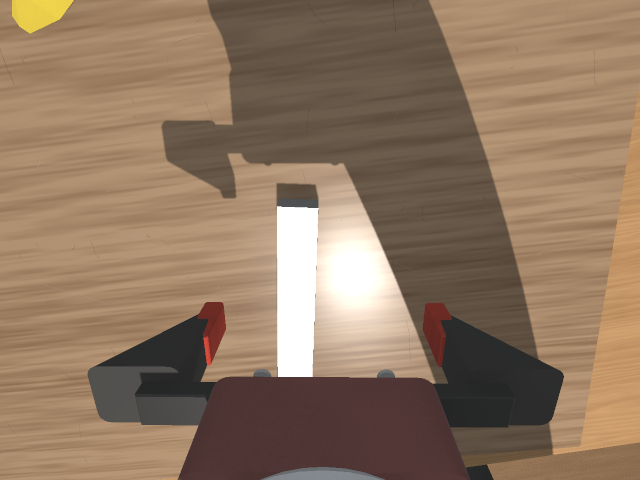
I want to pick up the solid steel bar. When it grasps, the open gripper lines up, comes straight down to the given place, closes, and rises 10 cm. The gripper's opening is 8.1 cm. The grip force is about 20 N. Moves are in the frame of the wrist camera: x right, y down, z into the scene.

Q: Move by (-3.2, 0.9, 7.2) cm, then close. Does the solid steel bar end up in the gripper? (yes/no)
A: yes

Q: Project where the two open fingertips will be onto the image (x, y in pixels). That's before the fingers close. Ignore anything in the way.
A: (201, 307) and (336, 307)

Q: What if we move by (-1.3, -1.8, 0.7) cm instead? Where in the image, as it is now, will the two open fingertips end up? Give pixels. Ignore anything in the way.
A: (200, 271) and (388, 271)

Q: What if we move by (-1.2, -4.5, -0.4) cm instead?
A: (192, 204) and (395, 205)
